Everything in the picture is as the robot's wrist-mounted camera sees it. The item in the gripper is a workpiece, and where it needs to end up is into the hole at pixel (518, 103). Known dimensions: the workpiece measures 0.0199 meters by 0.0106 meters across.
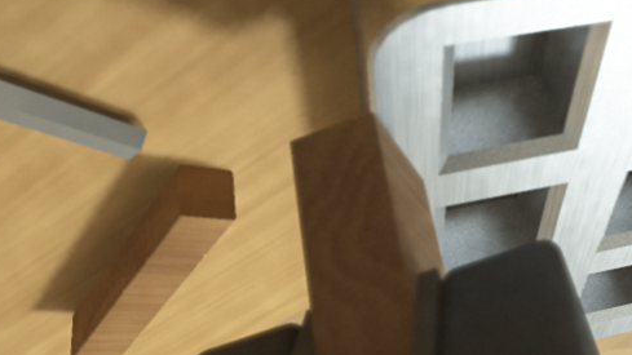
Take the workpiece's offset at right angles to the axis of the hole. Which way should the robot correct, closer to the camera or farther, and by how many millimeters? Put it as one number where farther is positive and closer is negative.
+4.9 mm

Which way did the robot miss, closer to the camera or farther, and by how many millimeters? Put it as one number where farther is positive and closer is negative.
-4.9 mm

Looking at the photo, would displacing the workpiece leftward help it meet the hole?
No

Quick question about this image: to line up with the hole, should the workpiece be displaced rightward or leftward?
It should be displaced rightward.

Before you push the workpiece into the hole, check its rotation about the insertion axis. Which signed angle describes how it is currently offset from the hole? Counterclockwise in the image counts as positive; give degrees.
+18°

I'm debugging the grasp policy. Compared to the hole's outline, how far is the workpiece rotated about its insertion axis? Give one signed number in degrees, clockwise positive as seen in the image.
-18°

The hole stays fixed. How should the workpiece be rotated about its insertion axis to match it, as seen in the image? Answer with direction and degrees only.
clockwise 18 degrees
